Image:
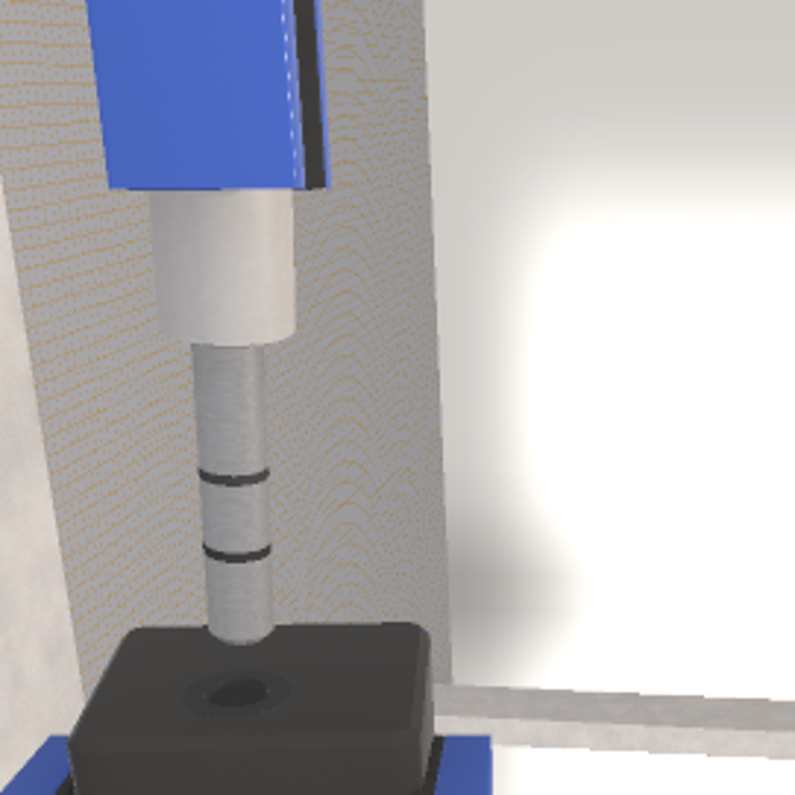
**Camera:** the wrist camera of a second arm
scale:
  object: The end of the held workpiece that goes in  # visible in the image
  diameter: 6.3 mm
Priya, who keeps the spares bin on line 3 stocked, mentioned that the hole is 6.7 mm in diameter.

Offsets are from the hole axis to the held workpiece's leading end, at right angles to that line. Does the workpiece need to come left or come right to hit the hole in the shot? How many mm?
Left, 1.2 mm
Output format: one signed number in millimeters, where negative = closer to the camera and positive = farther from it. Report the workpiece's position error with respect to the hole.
-5.5
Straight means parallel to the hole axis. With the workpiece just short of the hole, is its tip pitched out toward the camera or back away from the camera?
Back away from the camera
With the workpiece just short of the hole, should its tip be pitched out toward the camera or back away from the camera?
Out toward the camera
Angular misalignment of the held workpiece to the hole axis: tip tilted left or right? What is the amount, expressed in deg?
left, 3°
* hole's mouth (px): [237, 693]
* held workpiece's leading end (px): [241, 635]
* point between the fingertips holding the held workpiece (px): [230, 189]
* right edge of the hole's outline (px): [269, 690]
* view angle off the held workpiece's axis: 64°
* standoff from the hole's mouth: 8.9 mm
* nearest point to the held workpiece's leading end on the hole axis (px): [227, 614]
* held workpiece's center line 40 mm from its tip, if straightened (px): [192, 204]
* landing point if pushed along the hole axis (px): [251, 715]
